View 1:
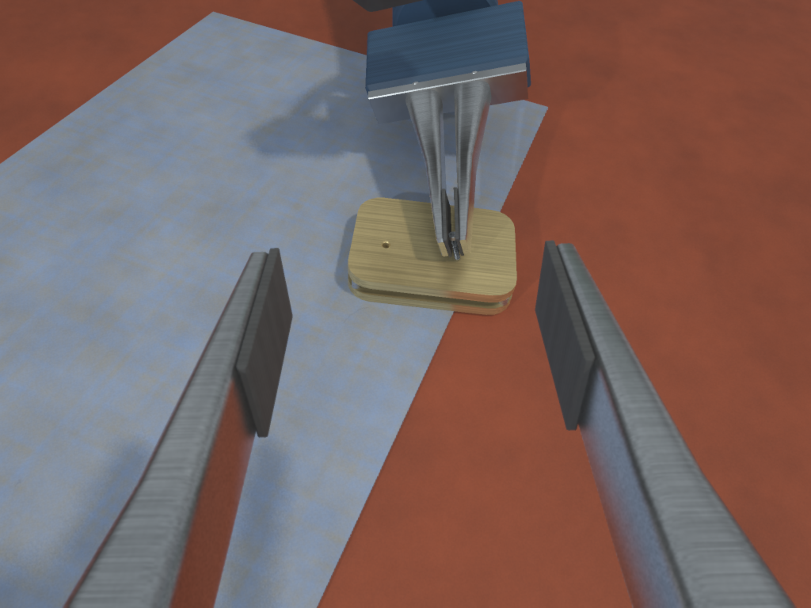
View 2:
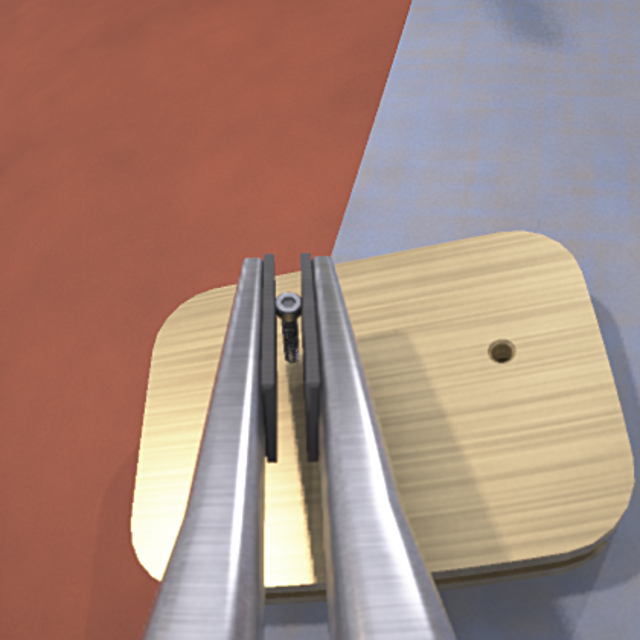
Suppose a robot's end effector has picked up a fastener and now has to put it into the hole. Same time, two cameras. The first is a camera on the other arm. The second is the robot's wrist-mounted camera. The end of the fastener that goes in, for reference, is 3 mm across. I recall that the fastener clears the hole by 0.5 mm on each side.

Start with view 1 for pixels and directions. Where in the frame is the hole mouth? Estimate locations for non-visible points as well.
(385, 244)
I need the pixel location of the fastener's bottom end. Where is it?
(457, 258)
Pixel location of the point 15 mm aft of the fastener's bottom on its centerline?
(453, 237)
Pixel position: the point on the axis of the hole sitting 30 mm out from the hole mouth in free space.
(388, 202)
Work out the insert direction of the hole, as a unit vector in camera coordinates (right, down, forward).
[-0.07, 0.62, 0.78]
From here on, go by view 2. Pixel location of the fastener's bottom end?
(291, 357)
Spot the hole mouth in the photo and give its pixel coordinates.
(501, 351)
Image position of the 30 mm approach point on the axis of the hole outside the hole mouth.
(490, 242)
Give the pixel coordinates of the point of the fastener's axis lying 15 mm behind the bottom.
(288, 310)
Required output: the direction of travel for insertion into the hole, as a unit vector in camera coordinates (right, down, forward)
[0.32, 0.55, 0.77]
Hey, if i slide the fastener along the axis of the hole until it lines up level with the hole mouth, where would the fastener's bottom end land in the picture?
(294, 361)
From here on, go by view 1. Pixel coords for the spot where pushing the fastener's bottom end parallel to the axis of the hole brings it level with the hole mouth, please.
(457, 260)
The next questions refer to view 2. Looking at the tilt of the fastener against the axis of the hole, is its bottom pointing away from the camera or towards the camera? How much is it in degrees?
away, 4°
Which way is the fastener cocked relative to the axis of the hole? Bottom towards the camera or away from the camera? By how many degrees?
away, 4°
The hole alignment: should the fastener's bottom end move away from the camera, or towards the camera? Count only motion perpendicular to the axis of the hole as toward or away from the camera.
towards
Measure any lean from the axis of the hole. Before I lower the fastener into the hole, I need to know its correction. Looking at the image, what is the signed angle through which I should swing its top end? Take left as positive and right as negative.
16°
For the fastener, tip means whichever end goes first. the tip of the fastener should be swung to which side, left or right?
right
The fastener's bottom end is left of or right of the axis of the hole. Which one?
left
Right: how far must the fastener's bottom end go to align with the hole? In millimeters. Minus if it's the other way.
36.6
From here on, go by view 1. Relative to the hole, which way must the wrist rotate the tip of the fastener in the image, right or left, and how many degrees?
Left, 16 degrees
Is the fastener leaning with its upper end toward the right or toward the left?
Its upper end is leaning toward the left.
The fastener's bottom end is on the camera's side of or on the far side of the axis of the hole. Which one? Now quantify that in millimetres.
camera's side, 4.4 mm
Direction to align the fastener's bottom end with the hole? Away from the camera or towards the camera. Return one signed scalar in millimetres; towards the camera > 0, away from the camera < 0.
-4.4
